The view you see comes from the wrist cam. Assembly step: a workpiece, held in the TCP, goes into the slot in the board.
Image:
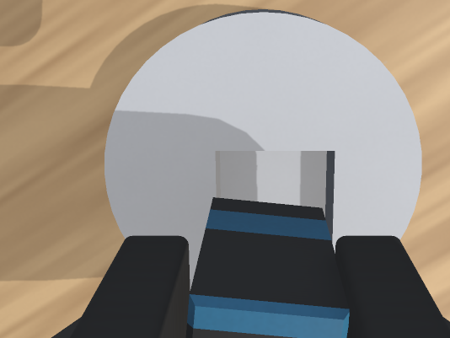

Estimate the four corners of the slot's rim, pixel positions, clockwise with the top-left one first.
(215, 151), (334, 150), (331, 260), (217, 261)
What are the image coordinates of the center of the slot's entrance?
(274, 207)
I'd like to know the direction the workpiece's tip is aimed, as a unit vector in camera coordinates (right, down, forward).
[0.00, -0.18, 0.98]
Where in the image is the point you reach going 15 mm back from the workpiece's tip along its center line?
(262, 293)
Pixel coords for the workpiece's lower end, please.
(262, 250)
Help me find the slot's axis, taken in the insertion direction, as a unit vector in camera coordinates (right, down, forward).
[-0.01, -0.18, 0.98]
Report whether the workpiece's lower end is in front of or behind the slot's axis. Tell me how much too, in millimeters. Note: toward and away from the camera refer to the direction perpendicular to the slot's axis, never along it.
4.4 mm behind
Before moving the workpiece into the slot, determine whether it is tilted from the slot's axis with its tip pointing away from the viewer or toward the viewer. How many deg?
0°
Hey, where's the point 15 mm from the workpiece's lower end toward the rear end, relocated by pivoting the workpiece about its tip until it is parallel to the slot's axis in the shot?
(262, 293)
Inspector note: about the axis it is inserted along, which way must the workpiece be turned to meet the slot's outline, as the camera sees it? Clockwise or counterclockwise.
counterclockwise
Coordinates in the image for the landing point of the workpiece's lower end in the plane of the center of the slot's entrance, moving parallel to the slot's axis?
(261, 225)
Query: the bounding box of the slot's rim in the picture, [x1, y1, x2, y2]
[215, 150, 334, 261]
